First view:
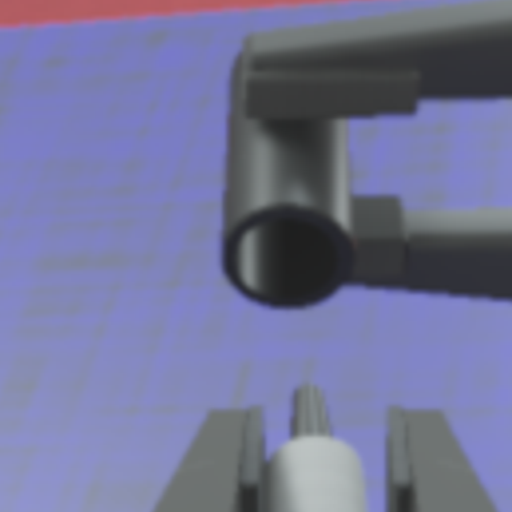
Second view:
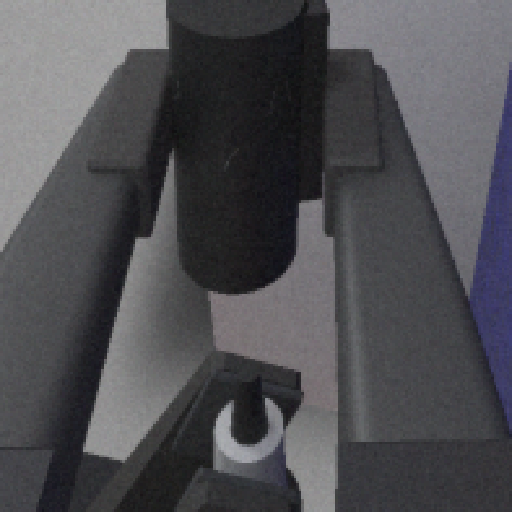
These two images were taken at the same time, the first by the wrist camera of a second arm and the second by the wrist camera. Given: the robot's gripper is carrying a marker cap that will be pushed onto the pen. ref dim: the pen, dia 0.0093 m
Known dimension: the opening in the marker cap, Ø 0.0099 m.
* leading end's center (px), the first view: (287, 259)
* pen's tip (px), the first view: (308, 394)
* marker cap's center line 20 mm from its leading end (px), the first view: (287, 144)
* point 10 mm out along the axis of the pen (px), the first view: (303, 322)
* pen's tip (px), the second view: (248, 371)
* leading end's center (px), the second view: (238, 245)
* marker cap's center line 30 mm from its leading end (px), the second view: (236, 18)
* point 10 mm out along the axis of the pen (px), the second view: (246, 309)
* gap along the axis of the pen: 18.3 mm
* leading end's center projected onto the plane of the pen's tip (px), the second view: (241, 362)
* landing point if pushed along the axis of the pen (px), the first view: (294, 387)
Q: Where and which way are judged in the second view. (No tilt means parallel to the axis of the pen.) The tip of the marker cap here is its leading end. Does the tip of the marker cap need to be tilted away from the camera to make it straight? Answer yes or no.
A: no
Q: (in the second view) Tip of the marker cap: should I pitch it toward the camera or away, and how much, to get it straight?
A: Toward, 2°
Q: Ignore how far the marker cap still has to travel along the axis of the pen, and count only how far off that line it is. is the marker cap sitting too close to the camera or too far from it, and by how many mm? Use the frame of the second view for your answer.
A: too far from the camera, 1.3 mm
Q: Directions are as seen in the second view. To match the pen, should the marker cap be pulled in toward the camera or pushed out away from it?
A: Pulled in
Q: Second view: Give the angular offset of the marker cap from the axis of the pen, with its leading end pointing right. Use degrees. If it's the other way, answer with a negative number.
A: -1
